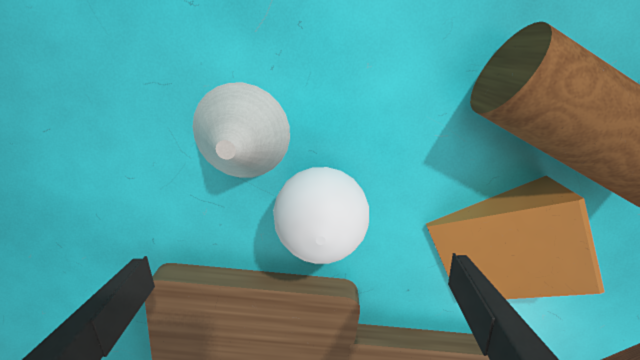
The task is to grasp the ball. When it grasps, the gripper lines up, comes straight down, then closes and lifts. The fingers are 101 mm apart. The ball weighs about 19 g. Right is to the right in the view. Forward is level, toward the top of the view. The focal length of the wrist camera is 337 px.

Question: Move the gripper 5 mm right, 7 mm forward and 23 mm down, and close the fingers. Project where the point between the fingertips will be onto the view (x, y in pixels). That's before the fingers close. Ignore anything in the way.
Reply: [315, 219]

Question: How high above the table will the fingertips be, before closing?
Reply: 28 mm

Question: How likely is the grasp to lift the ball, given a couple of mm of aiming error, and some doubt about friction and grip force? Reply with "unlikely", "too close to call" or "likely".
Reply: too close to call
